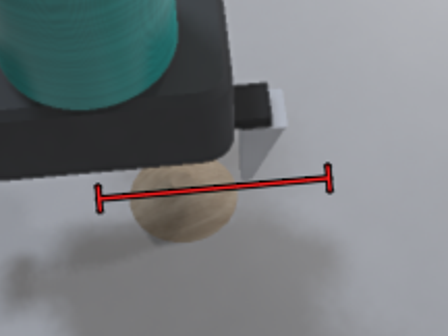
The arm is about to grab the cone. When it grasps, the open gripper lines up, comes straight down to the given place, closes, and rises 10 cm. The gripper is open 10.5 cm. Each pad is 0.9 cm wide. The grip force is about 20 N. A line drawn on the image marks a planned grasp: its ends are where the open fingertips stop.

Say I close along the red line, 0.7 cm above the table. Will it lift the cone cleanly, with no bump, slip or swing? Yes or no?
No
